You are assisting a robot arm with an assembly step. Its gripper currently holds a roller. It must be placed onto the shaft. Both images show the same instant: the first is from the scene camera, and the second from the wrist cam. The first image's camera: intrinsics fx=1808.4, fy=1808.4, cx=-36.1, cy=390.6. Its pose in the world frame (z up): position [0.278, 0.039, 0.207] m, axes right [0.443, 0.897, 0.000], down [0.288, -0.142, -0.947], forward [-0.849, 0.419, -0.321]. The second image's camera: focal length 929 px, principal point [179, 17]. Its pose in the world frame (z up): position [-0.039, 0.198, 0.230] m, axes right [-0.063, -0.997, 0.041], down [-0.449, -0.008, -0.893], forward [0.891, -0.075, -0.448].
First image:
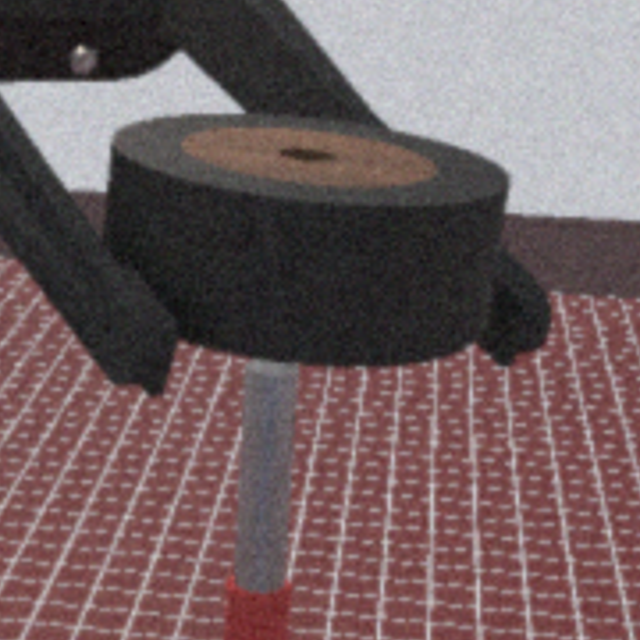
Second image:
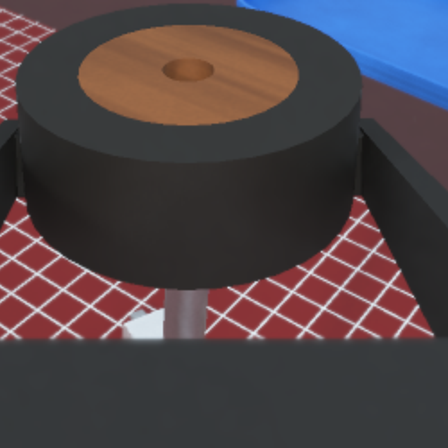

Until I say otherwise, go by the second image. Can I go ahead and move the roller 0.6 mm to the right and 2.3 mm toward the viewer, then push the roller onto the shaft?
Not yet. Tilt the roller's rear end 3.0° to the right and 2.8° toward the viewer, pivoting on its leading end. Then make that move, and guide it straight on.
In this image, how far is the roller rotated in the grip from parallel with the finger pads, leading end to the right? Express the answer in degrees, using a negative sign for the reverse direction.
0.0
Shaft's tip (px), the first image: [271, 366]
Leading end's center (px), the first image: [287, 304]
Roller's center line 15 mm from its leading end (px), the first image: [302, 198]
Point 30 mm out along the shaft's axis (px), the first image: [283, 154]
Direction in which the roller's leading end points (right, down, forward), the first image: [-0.07, 0.94, 0.35]
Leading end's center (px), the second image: [188, 185]
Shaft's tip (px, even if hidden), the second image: [189, 241]
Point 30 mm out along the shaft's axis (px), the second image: [198, 84]
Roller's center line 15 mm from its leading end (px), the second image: [188, 103]
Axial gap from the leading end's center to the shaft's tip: 9.6 mm
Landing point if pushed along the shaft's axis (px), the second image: [186, 231]
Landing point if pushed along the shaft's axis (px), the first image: [283, 371]
